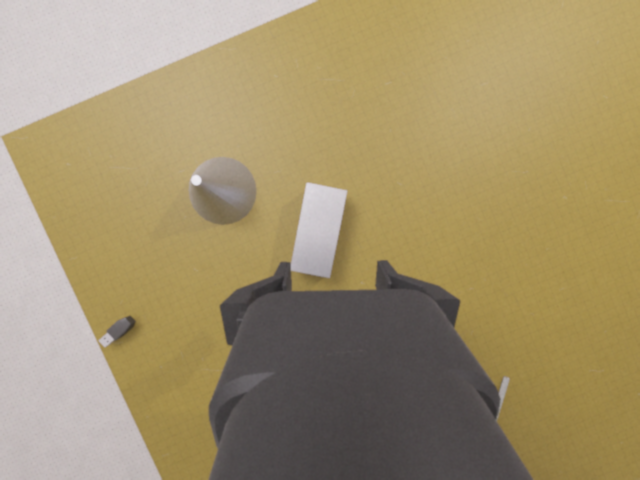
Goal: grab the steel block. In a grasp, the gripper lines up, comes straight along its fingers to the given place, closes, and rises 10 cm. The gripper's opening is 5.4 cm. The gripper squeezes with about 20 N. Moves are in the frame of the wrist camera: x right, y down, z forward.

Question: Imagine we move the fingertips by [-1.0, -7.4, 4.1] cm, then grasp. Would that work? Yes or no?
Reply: No
